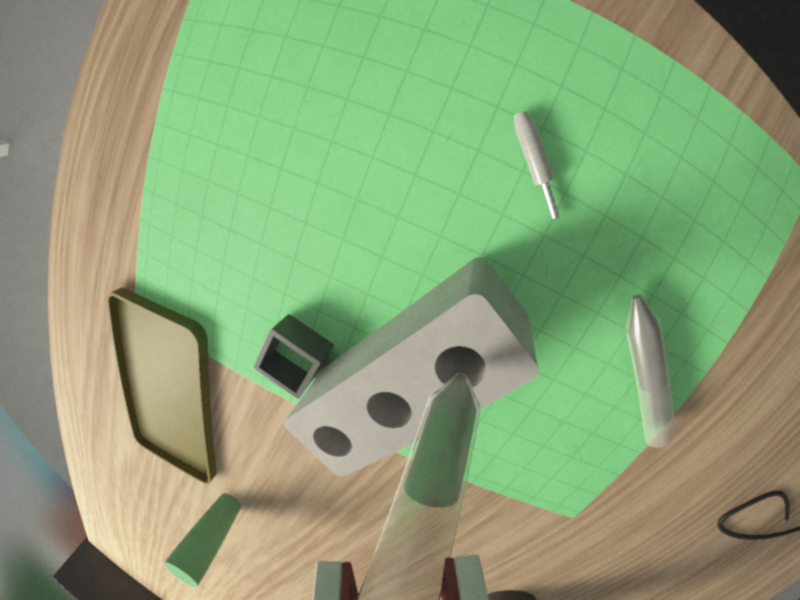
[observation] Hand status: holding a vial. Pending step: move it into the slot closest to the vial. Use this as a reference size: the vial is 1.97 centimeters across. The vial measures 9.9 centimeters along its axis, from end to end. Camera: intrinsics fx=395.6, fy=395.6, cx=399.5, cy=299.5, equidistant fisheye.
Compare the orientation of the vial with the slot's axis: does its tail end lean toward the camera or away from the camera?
away

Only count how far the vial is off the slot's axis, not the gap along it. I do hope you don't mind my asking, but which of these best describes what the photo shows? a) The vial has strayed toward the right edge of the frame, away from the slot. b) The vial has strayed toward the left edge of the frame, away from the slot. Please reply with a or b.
a

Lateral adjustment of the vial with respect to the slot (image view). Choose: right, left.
Left

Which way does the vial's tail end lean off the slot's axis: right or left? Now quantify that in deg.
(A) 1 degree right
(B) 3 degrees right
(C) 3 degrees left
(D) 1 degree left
C

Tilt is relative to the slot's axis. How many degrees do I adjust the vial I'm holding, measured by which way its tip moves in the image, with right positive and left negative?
-3°

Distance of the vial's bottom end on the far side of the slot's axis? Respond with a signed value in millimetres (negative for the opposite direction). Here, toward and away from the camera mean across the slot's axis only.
-0.3

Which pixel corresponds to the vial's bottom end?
(461,377)

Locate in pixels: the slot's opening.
(460,368)

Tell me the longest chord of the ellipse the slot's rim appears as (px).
51

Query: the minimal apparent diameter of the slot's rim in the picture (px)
43

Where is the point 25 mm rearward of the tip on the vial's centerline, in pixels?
(450,422)

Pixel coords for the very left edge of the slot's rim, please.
(434,364)

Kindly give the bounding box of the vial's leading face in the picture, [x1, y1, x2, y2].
[455, 372, 467, 382]

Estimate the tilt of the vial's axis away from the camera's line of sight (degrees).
41

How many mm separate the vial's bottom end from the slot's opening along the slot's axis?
6.9 mm

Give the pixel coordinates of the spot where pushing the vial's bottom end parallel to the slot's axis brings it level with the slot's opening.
(462,368)

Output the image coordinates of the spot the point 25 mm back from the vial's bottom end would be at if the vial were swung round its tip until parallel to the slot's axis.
(455,416)
